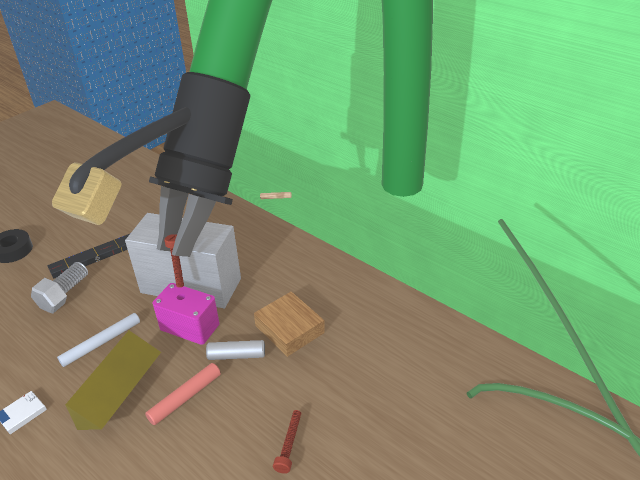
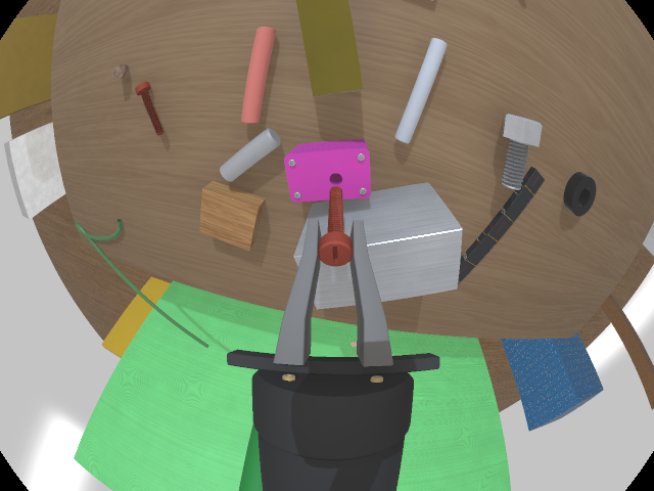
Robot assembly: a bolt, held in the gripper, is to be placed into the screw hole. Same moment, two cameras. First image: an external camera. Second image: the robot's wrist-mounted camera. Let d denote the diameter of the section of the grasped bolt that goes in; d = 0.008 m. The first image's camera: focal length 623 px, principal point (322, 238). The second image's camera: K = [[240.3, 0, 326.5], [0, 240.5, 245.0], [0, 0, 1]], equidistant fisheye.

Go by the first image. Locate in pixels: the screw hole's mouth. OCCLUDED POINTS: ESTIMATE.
(180, 297)

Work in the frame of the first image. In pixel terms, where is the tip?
(180, 285)

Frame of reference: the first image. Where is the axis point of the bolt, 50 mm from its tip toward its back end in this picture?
(173, 243)

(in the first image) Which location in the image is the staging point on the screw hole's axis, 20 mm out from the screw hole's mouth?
(177, 282)

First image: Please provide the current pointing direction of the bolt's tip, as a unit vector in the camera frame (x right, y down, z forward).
[0.02, 0.85, 0.52]

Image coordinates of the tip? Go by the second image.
(336, 191)

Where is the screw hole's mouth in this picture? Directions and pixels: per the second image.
(335, 179)

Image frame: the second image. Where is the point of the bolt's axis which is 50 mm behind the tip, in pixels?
(335, 245)

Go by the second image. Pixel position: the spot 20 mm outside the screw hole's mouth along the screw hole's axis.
(333, 190)

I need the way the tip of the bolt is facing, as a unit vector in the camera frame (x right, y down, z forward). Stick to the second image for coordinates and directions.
[0.03, -0.67, 0.74]

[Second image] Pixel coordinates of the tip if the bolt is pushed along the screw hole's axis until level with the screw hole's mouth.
(337, 184)

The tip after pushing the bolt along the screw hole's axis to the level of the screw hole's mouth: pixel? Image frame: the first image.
(182, 294)

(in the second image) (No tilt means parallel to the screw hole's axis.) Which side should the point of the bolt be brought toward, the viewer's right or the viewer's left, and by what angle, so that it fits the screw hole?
The viewer's right, 5°

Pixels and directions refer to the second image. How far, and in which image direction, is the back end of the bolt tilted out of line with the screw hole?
5° to the right

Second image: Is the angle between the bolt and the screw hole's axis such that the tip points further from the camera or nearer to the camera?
Nearer

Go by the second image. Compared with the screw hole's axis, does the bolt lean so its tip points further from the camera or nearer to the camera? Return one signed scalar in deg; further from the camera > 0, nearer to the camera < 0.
-7

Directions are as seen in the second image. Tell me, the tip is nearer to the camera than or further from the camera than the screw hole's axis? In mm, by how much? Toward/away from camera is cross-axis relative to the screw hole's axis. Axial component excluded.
Further, 3 mm

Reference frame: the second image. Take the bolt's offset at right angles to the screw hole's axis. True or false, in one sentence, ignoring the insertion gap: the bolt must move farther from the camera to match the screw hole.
False, it must not move farther from the camera.
